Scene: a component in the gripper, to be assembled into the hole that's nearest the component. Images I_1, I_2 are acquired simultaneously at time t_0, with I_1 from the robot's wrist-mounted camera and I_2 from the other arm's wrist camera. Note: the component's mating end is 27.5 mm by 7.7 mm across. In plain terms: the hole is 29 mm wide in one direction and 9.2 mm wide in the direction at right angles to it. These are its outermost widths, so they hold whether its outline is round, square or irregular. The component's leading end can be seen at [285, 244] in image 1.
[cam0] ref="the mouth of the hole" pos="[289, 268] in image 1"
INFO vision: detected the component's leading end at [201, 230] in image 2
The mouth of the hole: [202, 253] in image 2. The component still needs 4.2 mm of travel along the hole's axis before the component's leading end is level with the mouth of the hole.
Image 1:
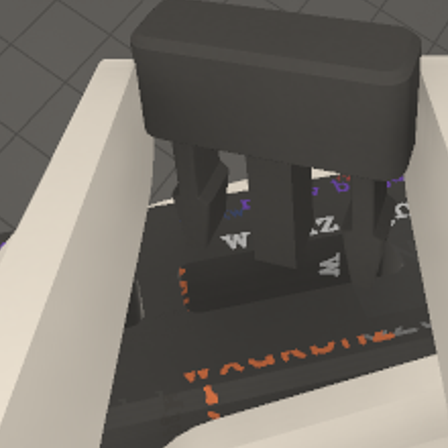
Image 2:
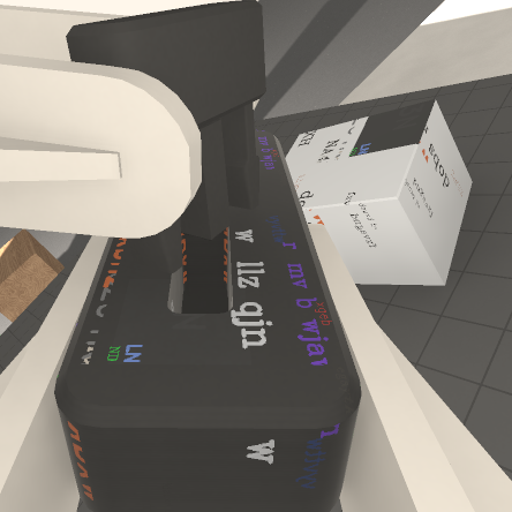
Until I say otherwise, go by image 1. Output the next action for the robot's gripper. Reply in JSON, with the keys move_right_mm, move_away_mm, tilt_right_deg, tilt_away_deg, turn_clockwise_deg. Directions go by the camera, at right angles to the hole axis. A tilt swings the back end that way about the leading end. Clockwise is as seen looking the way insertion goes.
{"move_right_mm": 0.6, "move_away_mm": 0.2, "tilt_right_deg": 2, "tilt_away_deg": 6, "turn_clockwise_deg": -34}
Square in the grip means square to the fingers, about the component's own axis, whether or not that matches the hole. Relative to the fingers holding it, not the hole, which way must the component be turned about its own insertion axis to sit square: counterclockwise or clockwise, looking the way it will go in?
Counterclockwise
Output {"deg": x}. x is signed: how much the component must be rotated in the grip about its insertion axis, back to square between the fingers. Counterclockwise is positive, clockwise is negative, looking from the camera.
{"deg": 18}
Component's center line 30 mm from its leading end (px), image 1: [272, 53]
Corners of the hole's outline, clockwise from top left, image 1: [175, 265], [380, 226], [406, 271], [187, 315]
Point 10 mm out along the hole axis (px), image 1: [289, 207]
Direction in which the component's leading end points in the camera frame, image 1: [0.07, 0.84, 0.54]
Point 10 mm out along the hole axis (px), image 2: [201, 199]
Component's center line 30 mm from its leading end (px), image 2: [178, 33]
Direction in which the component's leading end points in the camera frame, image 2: [0.10, 0.90, 0.42]
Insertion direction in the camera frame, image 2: [0.02, 0.88, 0.48]
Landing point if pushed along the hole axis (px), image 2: [202, 251]
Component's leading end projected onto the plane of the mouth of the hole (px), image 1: [285, 269]
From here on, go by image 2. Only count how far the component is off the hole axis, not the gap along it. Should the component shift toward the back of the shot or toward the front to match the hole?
Toward the front
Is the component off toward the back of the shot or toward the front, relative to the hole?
Toward the back
